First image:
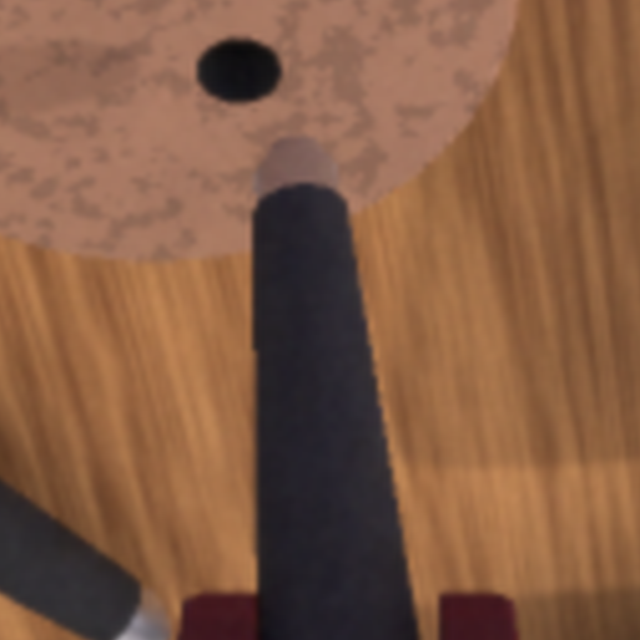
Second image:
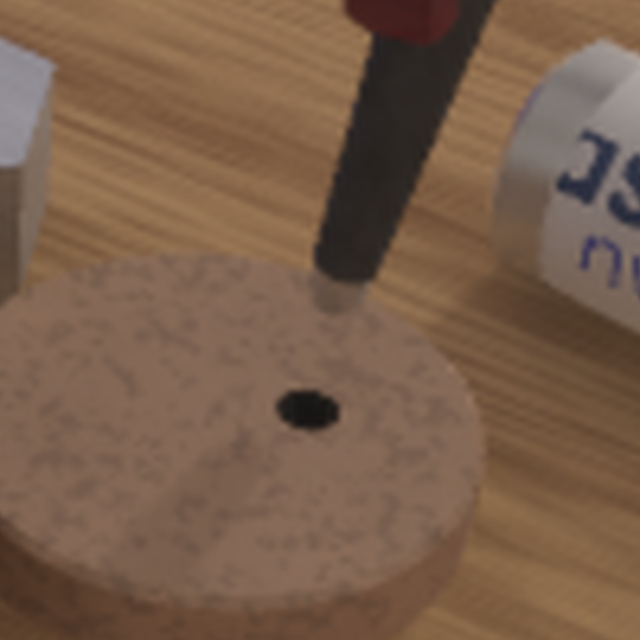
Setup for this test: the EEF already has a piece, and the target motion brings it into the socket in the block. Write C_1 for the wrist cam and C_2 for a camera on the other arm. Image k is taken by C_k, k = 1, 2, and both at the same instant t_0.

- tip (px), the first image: (294, 150)
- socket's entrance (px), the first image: (239, 71)
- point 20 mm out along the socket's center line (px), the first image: (234, 257)
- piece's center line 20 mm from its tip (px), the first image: (315, 379)
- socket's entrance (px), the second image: (308, 410)
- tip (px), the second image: (330, 305)
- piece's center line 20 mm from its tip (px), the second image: (383, 155)
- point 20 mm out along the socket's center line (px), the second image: (330, 261)
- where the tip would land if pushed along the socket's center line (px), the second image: (318, 384)
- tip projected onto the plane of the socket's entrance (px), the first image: (293, 53)
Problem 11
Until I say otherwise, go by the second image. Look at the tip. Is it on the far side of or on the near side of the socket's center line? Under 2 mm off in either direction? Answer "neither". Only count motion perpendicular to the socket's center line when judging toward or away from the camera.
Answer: far side
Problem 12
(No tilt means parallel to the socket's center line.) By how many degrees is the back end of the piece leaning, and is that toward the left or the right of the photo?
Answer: 9°, toward the right.
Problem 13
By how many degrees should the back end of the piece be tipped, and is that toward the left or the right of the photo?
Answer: 9°, toward the left.
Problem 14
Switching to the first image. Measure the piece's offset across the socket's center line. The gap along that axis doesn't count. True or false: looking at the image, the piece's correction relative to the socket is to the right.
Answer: False
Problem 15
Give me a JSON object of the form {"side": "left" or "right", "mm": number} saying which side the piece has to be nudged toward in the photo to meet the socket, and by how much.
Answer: {"side": "left", "mm": 4}
